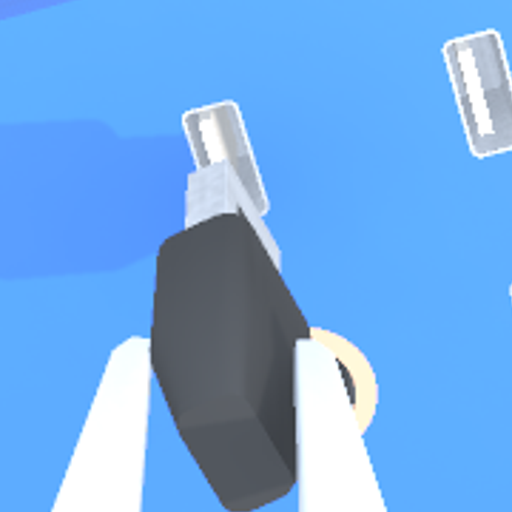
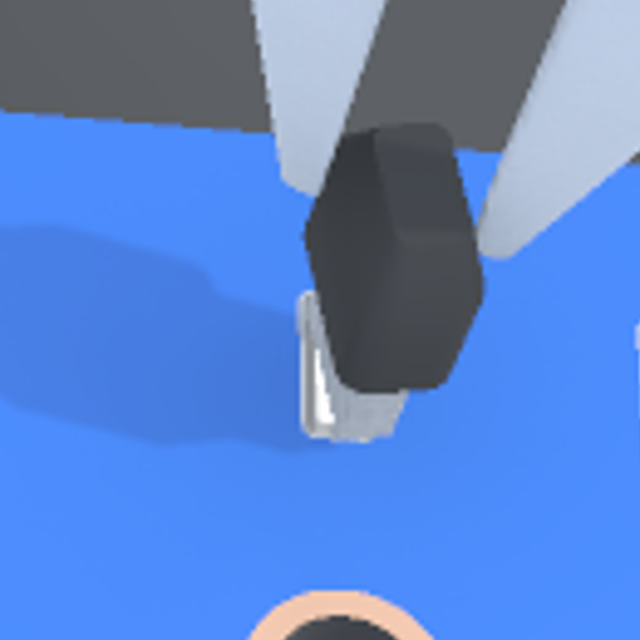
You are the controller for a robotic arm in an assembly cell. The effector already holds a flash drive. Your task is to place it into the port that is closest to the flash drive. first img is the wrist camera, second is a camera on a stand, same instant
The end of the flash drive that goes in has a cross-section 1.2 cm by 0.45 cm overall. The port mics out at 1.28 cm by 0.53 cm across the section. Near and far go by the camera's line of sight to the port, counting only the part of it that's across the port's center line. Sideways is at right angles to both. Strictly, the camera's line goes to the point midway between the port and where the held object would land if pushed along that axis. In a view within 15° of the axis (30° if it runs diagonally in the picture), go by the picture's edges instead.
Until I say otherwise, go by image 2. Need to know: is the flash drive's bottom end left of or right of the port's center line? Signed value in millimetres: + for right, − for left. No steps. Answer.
1.0

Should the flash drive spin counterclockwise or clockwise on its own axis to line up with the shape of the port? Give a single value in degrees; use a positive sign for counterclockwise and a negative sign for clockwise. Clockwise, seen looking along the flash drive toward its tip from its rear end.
-11

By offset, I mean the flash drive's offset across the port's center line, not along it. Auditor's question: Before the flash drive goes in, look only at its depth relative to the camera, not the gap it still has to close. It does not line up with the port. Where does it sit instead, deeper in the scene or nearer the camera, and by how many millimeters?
Nearer the camera, 2.7 mm

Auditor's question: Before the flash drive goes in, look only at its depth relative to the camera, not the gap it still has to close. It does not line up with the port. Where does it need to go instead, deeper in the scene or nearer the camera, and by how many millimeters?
Deeper in the scene, 2.7 mm

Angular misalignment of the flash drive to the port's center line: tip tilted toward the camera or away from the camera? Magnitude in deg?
away, 2°

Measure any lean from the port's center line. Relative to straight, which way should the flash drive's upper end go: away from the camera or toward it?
Its upper end should go away from the camera.

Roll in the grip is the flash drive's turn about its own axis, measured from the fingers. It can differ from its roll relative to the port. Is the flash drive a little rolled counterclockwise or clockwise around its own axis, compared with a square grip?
counterclockwise
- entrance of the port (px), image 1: (225, 163)
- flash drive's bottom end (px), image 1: (233, 212)
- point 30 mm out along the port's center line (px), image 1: (221, 362)
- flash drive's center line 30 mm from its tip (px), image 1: (235, 441)
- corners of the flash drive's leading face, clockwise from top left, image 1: (186, 174), (226, 155), (280, 249), (240, 267)
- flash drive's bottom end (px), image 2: (348, 372)
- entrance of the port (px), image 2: (337, 366)
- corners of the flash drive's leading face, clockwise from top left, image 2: (305, 307), (359, 303), (391, 437), (336, 441)
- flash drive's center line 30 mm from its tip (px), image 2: (419, 193)
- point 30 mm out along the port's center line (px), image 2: (405, 178)
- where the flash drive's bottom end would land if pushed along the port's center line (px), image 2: (338, 397)
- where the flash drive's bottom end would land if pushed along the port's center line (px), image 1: (234, 187)
